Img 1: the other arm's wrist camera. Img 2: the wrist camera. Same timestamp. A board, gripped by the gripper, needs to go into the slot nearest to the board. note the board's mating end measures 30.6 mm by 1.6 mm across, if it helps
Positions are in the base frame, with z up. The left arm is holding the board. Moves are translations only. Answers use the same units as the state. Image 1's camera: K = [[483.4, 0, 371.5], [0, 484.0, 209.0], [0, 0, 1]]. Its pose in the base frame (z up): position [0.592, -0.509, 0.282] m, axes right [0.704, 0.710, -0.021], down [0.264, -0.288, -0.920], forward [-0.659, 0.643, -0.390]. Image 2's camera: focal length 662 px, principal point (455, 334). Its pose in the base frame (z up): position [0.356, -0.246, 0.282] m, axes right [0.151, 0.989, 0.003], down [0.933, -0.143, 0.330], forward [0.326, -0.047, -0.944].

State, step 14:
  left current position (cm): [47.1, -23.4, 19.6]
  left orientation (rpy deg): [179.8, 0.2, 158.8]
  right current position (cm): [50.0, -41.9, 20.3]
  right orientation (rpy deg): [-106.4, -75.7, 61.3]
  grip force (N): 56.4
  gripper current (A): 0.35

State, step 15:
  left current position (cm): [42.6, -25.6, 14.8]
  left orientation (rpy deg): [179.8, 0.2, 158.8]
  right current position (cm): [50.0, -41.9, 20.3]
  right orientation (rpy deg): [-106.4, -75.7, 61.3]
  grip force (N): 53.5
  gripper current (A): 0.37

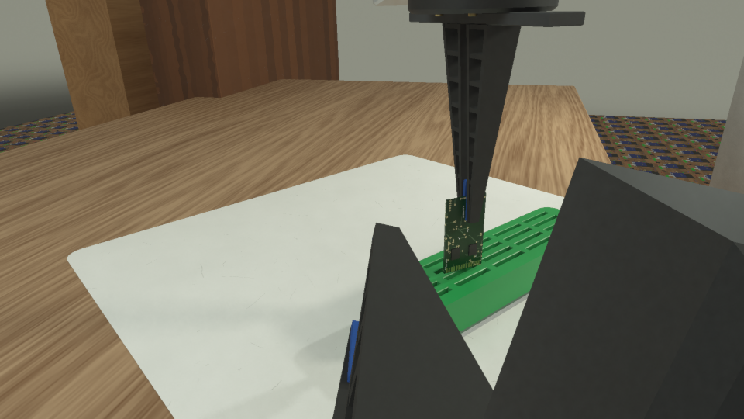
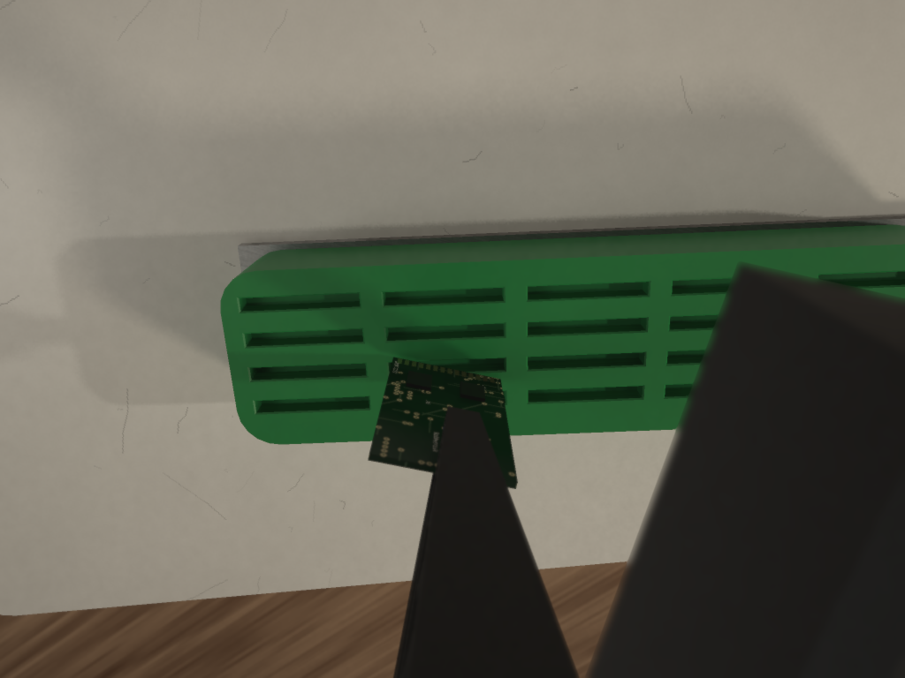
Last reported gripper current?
0.37 A
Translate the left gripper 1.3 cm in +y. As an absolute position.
[42.6, -24.3, 14.8]
